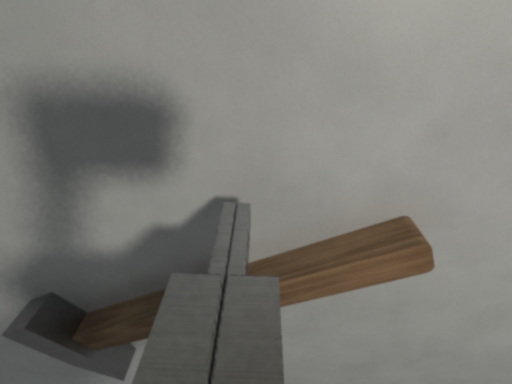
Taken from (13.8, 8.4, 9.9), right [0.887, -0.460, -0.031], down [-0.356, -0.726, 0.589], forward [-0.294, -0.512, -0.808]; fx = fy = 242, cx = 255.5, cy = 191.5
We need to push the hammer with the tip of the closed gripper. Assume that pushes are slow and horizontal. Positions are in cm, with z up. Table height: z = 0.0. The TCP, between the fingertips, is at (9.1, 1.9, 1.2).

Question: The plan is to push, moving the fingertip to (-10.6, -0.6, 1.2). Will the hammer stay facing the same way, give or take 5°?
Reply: No

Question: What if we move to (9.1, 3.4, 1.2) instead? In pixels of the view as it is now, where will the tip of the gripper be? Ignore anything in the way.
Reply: (220, 195)
